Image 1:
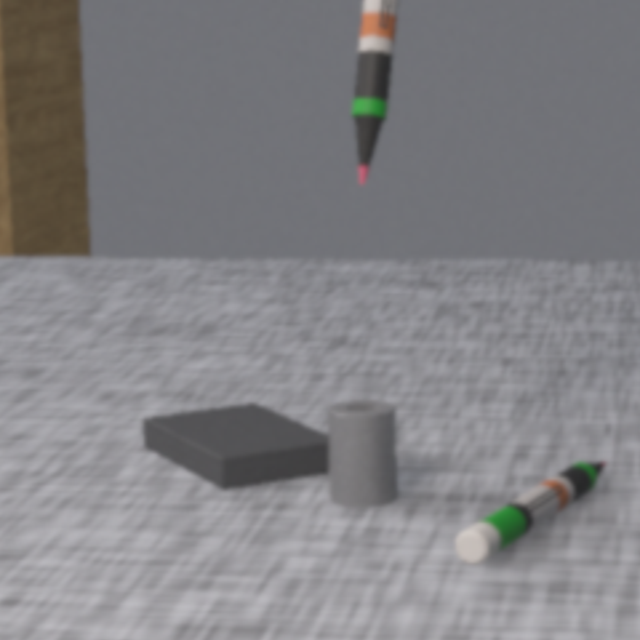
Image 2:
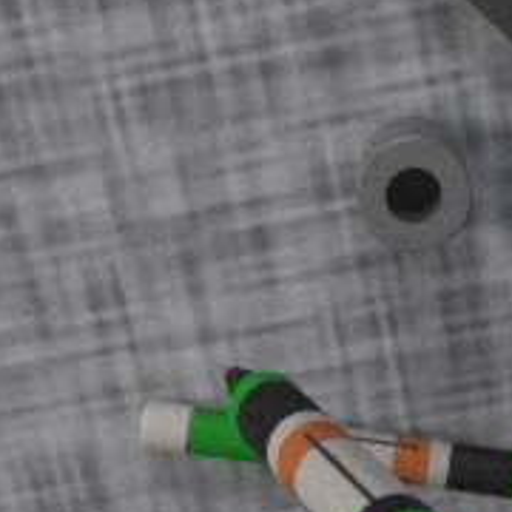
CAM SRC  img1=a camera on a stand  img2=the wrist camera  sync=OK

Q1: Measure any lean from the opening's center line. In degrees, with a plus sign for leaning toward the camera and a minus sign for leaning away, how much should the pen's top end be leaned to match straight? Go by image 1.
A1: +19°

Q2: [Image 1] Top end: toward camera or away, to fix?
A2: toward

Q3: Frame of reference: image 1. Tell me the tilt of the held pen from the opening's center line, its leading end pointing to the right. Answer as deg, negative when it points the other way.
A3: -7

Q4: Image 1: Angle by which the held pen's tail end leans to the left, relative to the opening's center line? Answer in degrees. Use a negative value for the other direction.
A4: -7

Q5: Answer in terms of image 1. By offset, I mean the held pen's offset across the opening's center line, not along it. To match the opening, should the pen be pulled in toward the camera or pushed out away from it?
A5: Pushed out

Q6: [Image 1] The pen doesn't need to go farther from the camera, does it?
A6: Yes, it does.

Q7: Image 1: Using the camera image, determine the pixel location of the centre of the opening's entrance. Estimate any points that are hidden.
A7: (362, 407)

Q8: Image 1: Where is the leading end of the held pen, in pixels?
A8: (362, 184)

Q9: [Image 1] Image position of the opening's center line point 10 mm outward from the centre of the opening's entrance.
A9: (361, 378)

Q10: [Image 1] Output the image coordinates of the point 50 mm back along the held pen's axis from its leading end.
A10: (378, 29)

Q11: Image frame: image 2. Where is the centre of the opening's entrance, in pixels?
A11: (413, 196)

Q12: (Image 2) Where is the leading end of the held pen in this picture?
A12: (226, 368)

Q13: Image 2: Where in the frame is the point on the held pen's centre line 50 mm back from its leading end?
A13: (325, 469)

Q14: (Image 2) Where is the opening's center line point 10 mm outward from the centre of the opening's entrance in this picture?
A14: (414, 205)

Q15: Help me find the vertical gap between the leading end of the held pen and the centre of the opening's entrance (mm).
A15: 79 mm

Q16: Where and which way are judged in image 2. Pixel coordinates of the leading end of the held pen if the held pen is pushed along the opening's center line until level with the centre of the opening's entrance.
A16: (264, 258)

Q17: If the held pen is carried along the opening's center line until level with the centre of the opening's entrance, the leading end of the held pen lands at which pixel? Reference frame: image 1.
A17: (366, 430)
